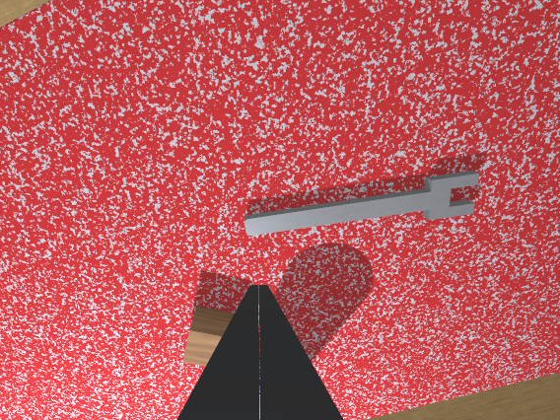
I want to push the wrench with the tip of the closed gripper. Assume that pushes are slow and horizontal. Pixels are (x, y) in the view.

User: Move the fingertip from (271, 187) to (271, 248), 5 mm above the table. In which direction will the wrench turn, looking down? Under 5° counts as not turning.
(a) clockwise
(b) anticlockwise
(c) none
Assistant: b
